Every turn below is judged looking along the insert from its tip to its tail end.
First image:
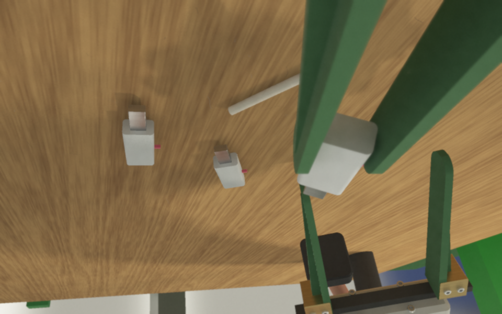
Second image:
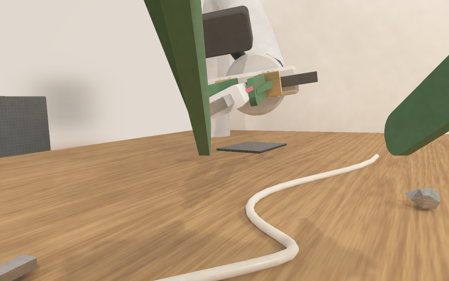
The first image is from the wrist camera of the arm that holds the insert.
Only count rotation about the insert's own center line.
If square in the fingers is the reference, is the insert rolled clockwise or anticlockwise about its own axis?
Anticlockwise

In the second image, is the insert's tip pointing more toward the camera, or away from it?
Toward

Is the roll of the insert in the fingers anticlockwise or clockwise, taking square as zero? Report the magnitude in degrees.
18° anticlockwise

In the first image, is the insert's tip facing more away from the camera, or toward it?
Away
